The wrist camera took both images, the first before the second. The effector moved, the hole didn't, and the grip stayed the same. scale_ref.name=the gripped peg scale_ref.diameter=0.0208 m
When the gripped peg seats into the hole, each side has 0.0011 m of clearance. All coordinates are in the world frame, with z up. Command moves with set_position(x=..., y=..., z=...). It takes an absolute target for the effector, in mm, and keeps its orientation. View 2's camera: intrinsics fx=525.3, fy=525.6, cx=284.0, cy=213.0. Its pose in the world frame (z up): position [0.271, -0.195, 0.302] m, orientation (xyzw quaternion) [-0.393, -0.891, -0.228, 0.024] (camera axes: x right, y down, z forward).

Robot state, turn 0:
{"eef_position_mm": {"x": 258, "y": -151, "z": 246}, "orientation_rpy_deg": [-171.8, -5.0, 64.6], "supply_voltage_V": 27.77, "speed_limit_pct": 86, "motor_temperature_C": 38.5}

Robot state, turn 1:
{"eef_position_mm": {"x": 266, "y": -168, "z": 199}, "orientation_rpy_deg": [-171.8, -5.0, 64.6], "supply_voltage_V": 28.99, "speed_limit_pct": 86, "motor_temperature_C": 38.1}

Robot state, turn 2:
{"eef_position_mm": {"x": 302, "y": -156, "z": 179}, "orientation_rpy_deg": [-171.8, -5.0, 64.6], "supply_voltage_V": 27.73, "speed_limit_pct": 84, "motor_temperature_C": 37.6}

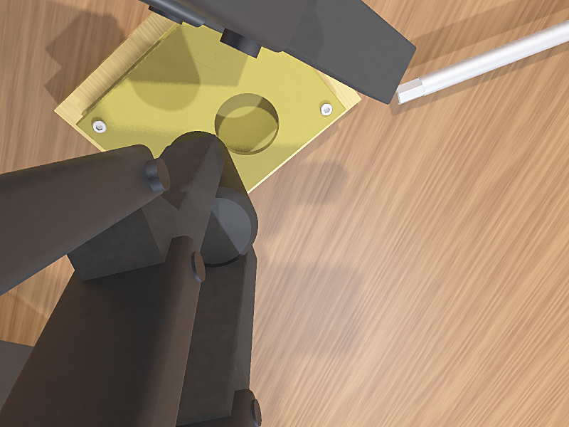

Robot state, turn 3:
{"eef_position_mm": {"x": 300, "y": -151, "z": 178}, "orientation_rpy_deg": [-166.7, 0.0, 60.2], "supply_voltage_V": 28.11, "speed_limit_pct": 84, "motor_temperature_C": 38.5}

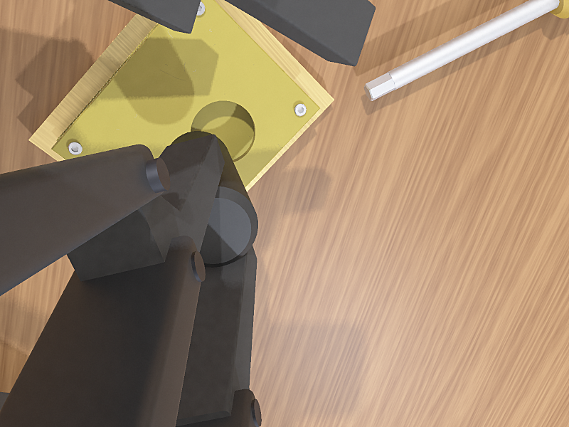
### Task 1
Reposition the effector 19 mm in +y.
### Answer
set_position(x=300, y=-132, z=178)
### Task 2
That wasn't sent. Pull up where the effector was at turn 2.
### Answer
{"x": 302, "y": -156, "z": 179}
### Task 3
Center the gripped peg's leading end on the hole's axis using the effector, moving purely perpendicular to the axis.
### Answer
set_position(x=290, y=-146, z=178)
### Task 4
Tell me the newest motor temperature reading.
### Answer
38.5 C
